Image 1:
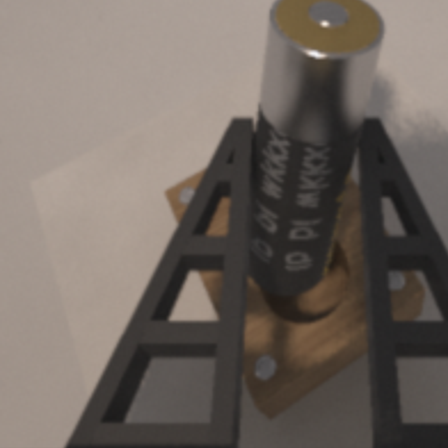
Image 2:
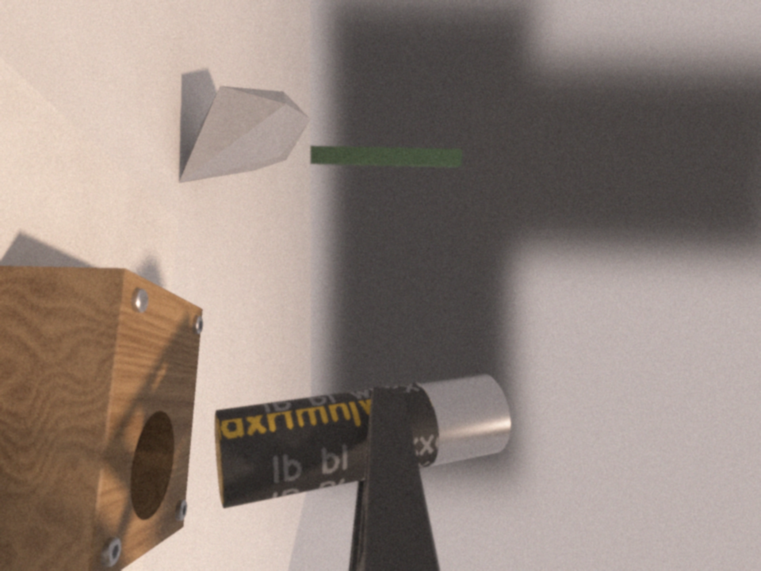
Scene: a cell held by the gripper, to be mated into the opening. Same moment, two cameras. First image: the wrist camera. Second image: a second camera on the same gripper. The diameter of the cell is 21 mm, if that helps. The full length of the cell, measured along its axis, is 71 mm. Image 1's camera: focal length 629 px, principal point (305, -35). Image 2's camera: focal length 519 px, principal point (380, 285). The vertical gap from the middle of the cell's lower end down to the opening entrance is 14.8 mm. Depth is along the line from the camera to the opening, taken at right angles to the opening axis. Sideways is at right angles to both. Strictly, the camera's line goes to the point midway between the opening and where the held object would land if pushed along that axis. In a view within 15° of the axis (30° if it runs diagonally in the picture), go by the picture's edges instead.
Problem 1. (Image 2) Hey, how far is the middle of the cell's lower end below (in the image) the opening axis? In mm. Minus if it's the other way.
-1.3

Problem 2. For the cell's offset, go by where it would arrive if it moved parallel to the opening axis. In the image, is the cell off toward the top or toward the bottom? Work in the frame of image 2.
Top

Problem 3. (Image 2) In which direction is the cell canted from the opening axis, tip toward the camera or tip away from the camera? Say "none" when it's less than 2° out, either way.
Toward

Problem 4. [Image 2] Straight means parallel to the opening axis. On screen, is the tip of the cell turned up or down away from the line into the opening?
down

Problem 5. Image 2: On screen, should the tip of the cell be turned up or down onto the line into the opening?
up

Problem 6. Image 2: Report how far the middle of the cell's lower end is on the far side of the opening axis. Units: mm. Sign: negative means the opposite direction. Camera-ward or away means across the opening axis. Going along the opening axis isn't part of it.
-2.7

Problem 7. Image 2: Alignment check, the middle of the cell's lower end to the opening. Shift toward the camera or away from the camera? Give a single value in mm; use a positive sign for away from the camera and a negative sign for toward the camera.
2.7
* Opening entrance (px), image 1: (303, 272)
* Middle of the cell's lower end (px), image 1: (285, 254)
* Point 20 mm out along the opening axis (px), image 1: (295, 247)
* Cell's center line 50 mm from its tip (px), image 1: (313, 99)
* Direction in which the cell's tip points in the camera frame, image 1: [-0.13, 0.85, 0.52]
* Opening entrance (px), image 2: (154, 463)
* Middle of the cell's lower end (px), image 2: (218, 458)
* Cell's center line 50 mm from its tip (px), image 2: (421, 423)
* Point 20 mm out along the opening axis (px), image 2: (243, 464)
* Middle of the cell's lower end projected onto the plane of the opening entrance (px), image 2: (150, 457)
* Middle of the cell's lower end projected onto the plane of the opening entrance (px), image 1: (292, 272)

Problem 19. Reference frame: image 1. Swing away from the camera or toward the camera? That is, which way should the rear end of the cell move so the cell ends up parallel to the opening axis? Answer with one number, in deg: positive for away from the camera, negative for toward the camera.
-12

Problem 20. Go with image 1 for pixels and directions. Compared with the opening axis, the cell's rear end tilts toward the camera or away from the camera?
Away
